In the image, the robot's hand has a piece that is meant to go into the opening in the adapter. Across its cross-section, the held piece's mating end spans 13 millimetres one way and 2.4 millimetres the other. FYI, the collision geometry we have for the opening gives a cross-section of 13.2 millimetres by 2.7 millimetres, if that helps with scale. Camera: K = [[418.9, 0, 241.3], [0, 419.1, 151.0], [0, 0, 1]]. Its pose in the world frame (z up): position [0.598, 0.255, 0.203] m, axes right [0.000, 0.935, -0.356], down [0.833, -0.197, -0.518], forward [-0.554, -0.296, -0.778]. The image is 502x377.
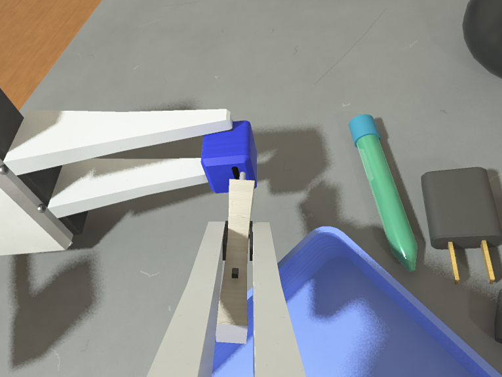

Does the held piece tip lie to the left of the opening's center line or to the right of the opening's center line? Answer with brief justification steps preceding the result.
Tip at [242, 180], opening at [236, 175]
Gap along the axis ≈ 3.8 mm
Pushed straight in, it lands at [242, 173]
Its miss has a component of 5.7 px to the right
Scale that way ≈ 2.2 px/mm
Offset = 5.7 / 2.2 = 2.6 mm
So: Right
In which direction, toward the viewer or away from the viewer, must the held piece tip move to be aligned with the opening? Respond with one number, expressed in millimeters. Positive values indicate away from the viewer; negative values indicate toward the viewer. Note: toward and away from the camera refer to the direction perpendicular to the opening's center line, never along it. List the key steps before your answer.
Tip at [242, 180], opening at [236, 175]
Gap along the axis ≈ 3.8 mm
Pushed straight in, it lands at [242, 173]
Its miss has a component of 2.2 px toward the viewer
Scale that way ≈ 1.32 px/mm
Offset = 2.2 / 1.32 = 1.7 mm
So: 1.7
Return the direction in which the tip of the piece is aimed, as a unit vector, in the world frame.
[-0.99, 0.01, -0.14]
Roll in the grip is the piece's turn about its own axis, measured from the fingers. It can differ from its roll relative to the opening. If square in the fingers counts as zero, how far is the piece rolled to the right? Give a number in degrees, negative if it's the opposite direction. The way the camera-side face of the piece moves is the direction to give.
2
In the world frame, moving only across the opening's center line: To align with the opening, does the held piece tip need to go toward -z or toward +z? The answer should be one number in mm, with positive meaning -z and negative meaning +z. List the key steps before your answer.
Move to the right ≈ -2.6 mm, along [0.02, 0.93, -0.37]
Move away from the viewer ≈ 1.7 mm, along [0.11, -0.37, -0.92]
z: -2.6 × -0.37 + 1.7 × -0.92 = -0.6 mm
So: 0.6
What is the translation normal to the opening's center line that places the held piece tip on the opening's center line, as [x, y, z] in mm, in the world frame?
[0.1, -3.0, -0.6]
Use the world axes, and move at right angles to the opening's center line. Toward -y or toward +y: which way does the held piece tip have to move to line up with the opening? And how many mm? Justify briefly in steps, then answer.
Move to the right ≈ -2.6 mm, along [0.02, 0.93, -0.37]
Move away from the viewer ≈ 1.7 mm, along [0.11, -0.37, -0.92]
y: -2.6 × 0.93 + 1.7 × -0.37 = -3.0 mm
So: 3.0 mm -y
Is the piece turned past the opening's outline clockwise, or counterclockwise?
clockwise
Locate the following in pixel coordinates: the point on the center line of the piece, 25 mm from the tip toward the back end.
[238, 229]
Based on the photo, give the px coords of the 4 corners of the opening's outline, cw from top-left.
[231, 167], [237, 166], [242, 183], [236, 184]
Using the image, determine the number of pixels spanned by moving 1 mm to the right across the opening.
2.2
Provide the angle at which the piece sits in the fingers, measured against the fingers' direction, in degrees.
32
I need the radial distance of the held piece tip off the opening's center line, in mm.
3.1
